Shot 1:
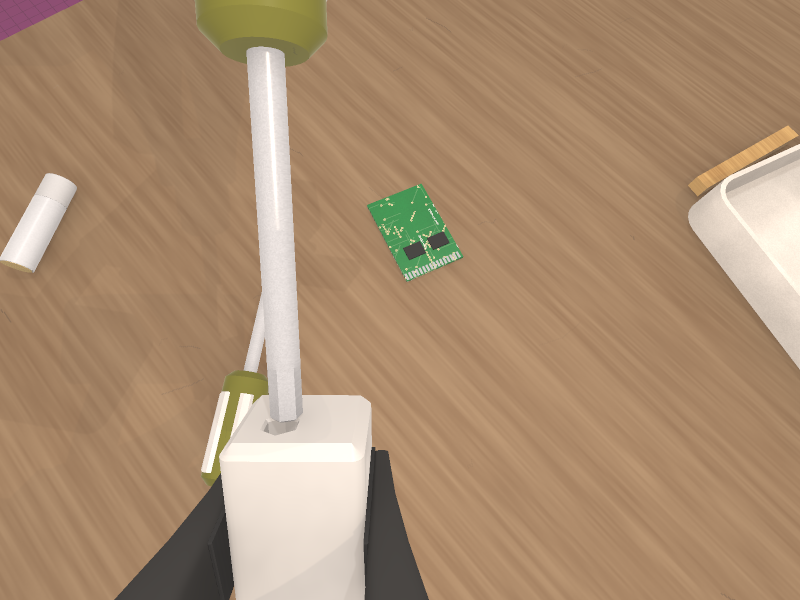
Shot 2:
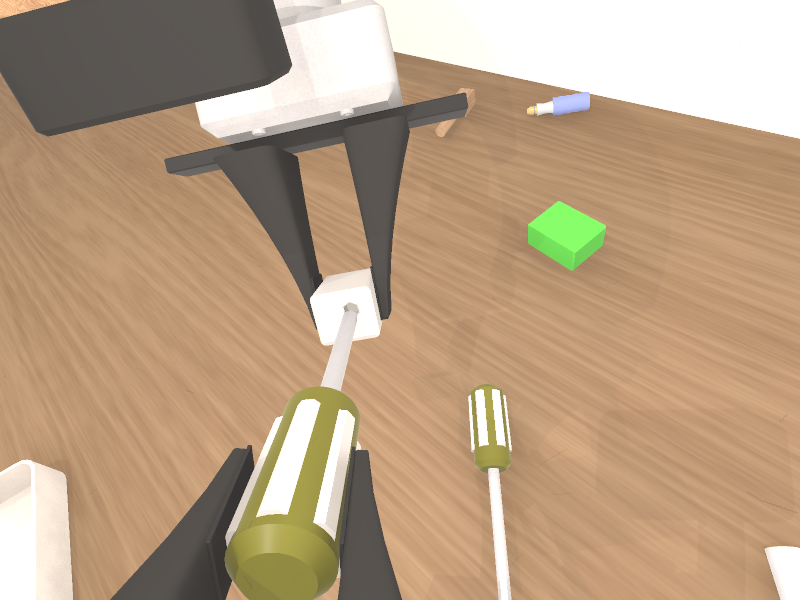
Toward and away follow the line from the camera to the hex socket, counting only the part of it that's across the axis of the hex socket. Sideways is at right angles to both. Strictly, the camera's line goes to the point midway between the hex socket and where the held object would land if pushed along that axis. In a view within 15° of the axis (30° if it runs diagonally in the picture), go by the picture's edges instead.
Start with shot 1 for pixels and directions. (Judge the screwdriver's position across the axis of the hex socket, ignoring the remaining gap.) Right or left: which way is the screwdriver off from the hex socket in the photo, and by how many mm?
Right, 1 mm
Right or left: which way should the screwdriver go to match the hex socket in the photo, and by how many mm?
Left, 1 mm
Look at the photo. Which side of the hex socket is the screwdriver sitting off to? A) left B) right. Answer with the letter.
B
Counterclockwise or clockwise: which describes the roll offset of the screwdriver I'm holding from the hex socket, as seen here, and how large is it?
Clockwise, 11.0°.
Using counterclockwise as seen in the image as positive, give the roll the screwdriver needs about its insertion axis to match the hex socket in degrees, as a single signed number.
11.0
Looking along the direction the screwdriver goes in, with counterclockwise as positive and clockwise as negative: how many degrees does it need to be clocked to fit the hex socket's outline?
11.0°
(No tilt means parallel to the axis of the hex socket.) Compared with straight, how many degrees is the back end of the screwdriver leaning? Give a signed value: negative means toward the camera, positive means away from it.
+4.7°
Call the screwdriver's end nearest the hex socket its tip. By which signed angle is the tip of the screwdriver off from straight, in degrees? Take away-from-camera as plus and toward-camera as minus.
-4.7°
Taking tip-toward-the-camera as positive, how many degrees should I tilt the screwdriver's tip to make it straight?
-4.7 degrees
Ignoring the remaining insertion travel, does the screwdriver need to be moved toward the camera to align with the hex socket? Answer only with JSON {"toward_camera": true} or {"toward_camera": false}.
{"toward_camera": true}
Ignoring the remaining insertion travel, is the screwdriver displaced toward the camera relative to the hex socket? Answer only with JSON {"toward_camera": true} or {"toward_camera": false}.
{"toward_camera": false}
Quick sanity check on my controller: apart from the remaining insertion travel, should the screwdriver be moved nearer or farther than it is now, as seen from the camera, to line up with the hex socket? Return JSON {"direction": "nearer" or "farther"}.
{"direction": "nearer"}
